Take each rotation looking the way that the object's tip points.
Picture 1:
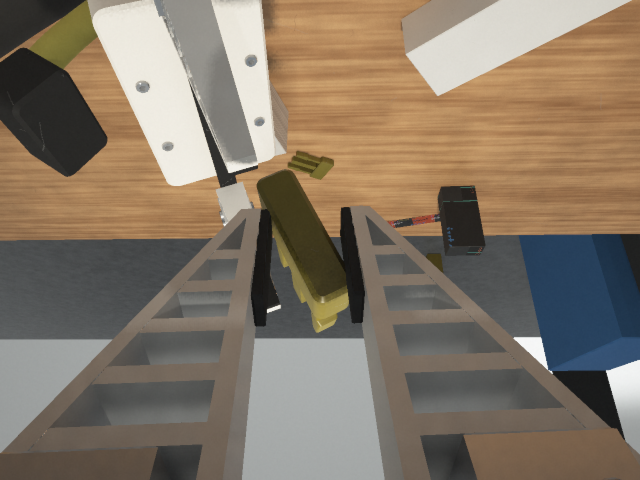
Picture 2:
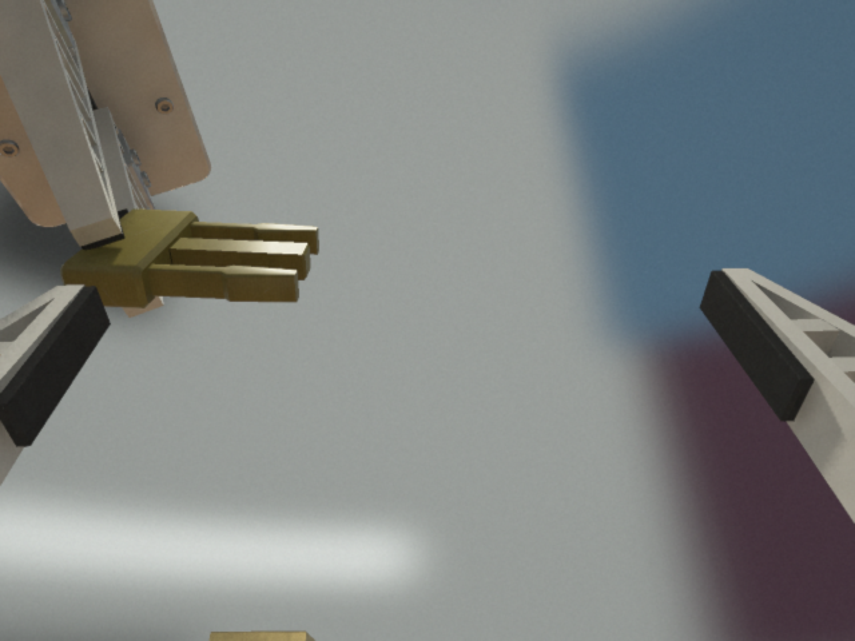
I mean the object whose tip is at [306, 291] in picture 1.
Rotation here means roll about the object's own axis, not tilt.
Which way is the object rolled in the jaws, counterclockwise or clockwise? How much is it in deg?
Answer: Counterclockwise, 24°
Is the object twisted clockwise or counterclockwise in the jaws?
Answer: Counterclockwise
